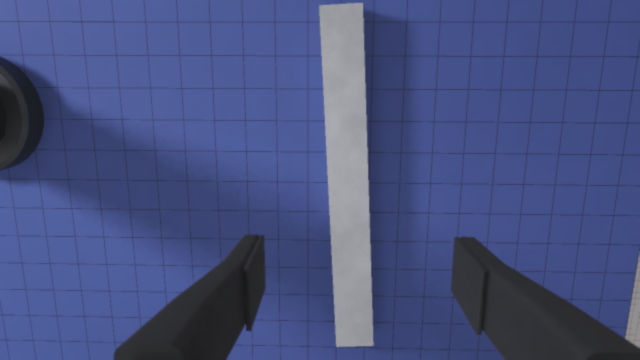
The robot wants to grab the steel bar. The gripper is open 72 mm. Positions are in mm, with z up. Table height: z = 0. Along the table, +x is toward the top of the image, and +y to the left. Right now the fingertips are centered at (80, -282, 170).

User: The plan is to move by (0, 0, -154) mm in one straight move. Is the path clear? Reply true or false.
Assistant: true

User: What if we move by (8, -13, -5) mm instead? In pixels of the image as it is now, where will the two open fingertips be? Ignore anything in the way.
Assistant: (298, 238) and (482, 240)

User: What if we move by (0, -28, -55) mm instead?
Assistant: (336, 220) and (478, 221)

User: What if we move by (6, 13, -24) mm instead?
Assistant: (244, 227) and (409, 229)

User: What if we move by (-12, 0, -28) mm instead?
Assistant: (275, 262) and (433, 264)
